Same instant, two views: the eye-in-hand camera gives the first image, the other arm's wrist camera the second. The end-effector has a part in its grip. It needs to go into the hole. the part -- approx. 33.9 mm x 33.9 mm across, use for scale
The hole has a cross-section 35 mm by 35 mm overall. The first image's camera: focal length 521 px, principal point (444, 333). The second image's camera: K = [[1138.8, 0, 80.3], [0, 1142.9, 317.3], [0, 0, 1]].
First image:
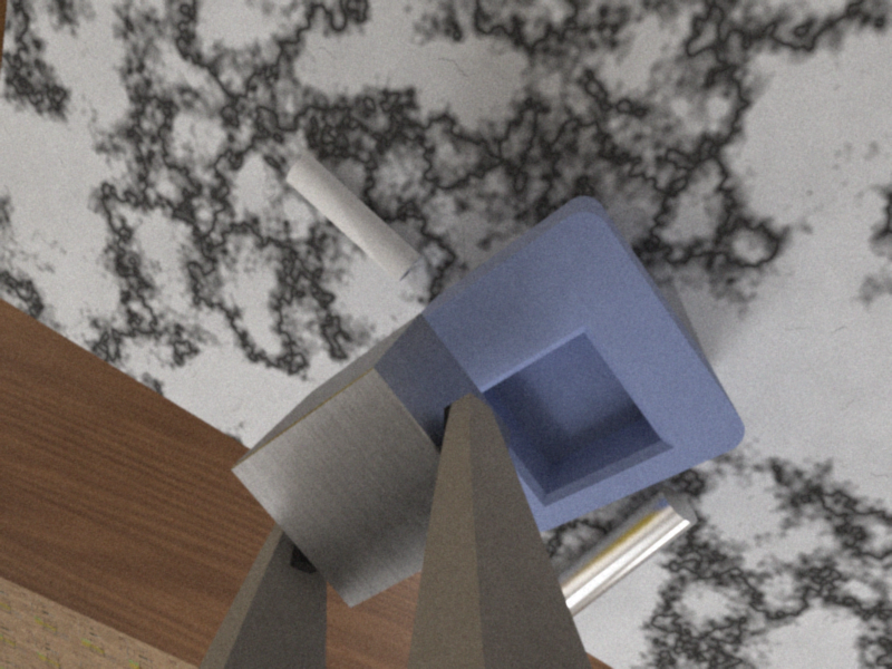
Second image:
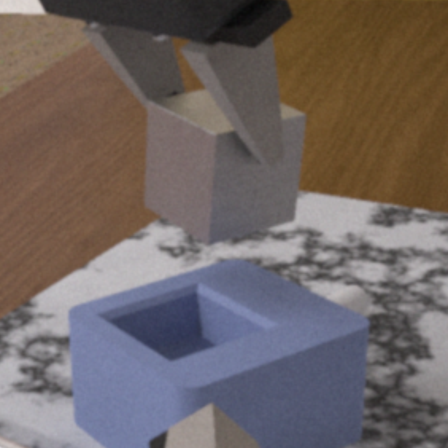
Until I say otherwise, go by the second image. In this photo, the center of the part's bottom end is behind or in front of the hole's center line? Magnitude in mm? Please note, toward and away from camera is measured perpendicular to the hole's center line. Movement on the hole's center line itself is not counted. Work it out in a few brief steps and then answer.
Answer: The second image: leading end at (218, 213), hole at (185, 319)
The first image: leading end at (408, 410), hole at (563, 422)
Let g be the gap along the axis, d the offset away from the second image's camera, and s the offset to the right in the second image
s ≈ 10.2 mm
In the second image it looks 33.5 mm out along the axis: 0.9 g + 0.43 d - 0.01 s = 33.5
In the first image it looks -35.2 mm across the axis (right is positive): -1.0 d = -35.2
Solving: g = 20.5 mm, d = 35.2 mm
Answer: behind, 35.2 mm
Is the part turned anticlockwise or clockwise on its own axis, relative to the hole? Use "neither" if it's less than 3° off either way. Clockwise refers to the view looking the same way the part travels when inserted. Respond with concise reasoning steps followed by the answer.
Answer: Across its leading end, its midline runs from (175, 225) to (259, 202)
Matched to the hole, that would run from (175, 225) to (259, 202)
So it's rolled about 0°
Answer: neither
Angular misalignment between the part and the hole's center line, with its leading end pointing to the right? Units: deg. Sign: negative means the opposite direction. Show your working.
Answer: Leading end at (218, 213)
30 mm back along its center line: (225, 123)
If it were straight, that would be at (219, 121)
The difference has a component of 6.0 px to the right
At about 3.29 px/mm, that's 6.0 / 3.29 = 1.8 mm
Its back end leans asin(1.8 / 30) = 3° that way, so its leading end points to the left
Answer: -3
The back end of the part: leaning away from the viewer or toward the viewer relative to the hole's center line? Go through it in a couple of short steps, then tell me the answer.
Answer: If it were straight, the part would be seen about 70° from end-on
It's seen about 65° from end-on
Its back end leans 70 - 65 = 5° toward the viewer, so its leading end points away from the viewer
Answer: toward
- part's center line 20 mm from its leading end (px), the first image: (385, 453)
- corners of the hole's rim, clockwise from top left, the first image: (471, 401), (584, 334), (663, 444), (546, 499)
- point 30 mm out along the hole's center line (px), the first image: (558, 493)
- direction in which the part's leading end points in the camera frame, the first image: [0.17, -0.28, 0.94]
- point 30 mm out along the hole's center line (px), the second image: (184, 225)
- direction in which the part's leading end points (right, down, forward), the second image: [-0.01, 0.87, 0.50]
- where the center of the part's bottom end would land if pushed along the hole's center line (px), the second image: (218, 272)
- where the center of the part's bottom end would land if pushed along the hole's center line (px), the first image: (432, 375)
